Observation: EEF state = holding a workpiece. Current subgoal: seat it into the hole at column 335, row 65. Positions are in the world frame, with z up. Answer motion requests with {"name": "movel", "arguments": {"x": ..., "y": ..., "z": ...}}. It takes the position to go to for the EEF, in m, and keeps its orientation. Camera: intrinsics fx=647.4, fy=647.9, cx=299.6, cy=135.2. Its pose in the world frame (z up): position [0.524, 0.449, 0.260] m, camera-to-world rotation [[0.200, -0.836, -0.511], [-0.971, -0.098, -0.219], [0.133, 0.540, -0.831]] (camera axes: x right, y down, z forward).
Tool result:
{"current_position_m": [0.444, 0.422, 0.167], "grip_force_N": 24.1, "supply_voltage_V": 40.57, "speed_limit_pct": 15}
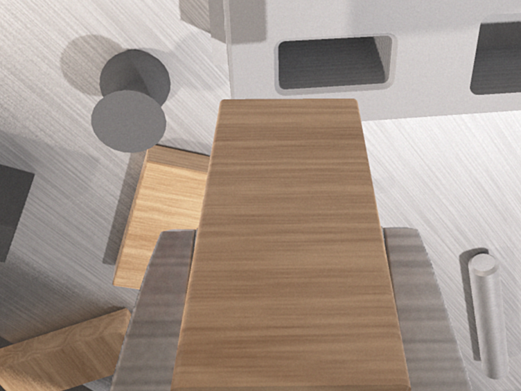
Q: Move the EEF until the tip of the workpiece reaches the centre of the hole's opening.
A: {"name": "movel", "arguments": {"x": 0.443, "y": 0.403, "z": 0.128}}
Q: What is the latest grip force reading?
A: 24.1 N
